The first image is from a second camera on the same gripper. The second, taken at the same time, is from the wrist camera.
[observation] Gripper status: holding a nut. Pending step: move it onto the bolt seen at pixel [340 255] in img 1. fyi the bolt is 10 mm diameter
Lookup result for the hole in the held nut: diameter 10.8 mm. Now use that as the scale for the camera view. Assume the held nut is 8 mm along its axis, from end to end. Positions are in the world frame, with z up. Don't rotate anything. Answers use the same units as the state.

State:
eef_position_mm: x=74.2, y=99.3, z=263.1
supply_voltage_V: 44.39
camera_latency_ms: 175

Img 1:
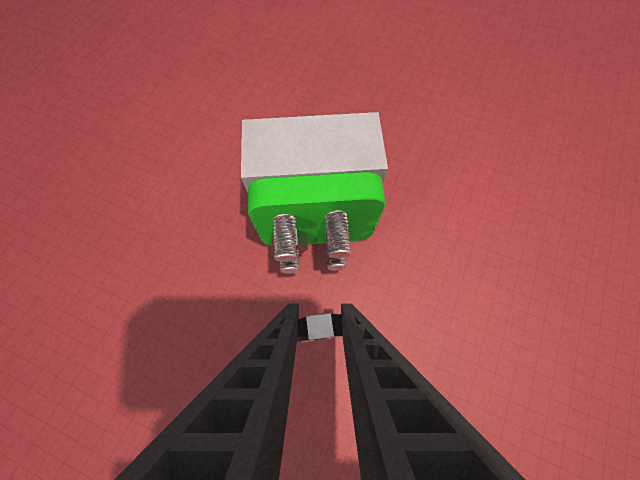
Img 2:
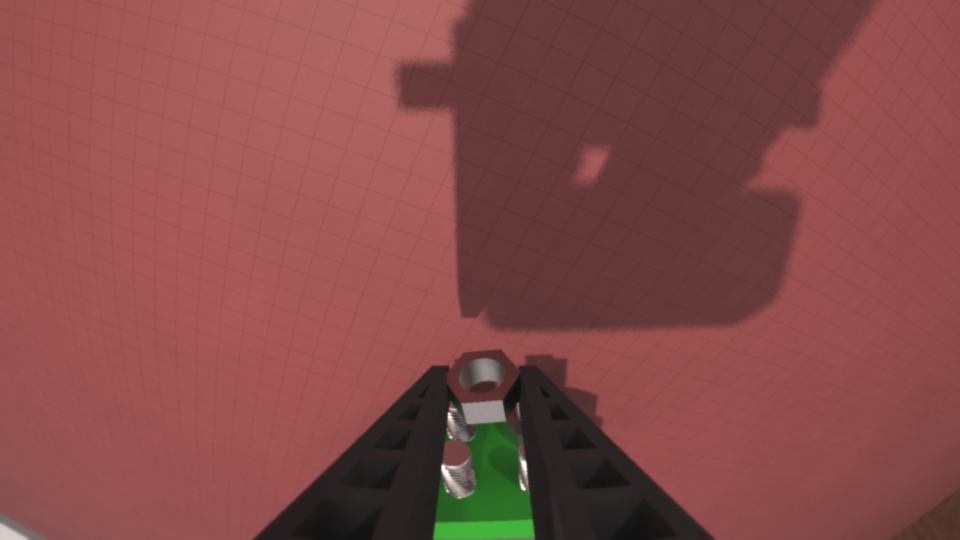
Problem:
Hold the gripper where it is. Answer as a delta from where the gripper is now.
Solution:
x=0.0, y=0.0, z=0.0

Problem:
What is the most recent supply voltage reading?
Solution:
44.39 V
